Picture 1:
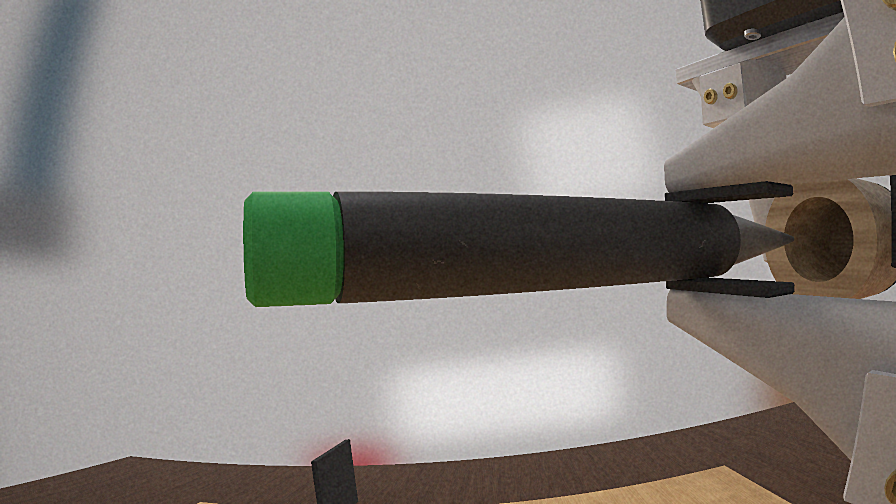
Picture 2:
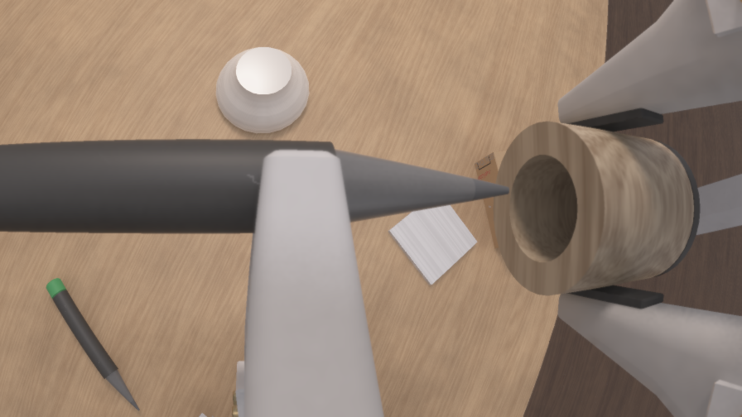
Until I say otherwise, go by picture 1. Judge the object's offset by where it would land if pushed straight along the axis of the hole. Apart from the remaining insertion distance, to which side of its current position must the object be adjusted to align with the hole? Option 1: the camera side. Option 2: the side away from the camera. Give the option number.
1
